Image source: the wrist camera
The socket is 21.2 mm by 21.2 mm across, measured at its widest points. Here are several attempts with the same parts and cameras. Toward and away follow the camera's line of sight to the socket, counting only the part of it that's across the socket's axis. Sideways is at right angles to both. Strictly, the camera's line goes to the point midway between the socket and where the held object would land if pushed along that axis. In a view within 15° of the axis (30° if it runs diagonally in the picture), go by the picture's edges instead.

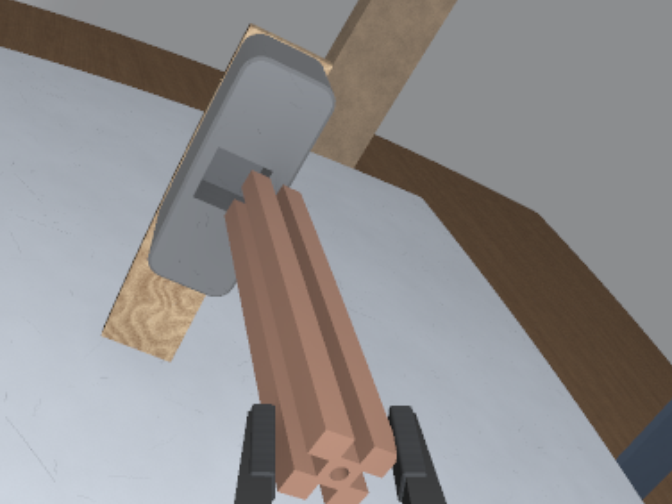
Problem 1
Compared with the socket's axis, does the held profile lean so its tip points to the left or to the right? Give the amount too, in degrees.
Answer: left, 6 degrees
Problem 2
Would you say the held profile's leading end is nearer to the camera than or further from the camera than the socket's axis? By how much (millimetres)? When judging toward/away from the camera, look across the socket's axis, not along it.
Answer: further, 6.6 mm
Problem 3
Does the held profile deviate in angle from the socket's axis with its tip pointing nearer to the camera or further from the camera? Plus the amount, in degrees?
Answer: nearer, 2 degrees
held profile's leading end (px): x=262, y=204

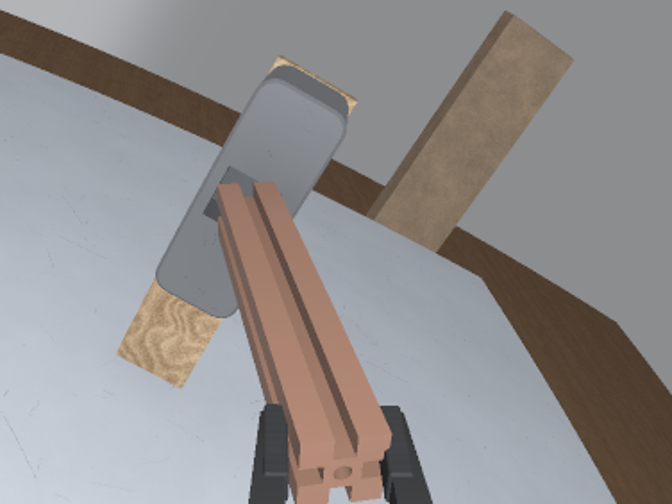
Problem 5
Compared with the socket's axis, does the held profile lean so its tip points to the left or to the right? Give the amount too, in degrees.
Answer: left, 19 degrees
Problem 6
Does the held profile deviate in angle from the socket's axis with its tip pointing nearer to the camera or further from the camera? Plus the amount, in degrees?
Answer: 0 degrees
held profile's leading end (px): x=245, y=208
